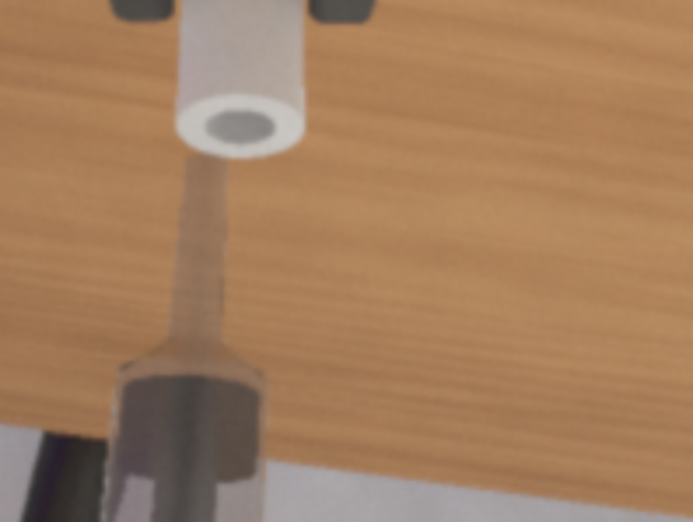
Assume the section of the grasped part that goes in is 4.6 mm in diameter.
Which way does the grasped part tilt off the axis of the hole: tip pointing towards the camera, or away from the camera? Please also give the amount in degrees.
1° towards
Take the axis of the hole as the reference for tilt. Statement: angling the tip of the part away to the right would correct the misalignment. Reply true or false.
false
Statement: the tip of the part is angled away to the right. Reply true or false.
true
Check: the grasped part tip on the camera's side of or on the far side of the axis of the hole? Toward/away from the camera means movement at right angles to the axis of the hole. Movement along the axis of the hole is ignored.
Camera's side
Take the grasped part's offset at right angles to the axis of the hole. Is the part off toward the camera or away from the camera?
toward the camera
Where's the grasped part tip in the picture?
(206, 161)
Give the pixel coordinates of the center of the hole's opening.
(240, 127)
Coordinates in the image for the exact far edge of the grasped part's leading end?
(206, 170)
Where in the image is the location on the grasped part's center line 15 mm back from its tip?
(195, 324)
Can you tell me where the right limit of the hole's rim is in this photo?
(276, 128)
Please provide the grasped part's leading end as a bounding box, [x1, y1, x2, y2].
[185, 152, 227, 170]
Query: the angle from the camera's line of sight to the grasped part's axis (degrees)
64
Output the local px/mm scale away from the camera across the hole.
5.2
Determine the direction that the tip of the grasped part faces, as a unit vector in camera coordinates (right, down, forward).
[0.04, -0.88, 0.48]
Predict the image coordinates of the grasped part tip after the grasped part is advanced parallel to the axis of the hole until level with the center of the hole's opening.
(208, 110)
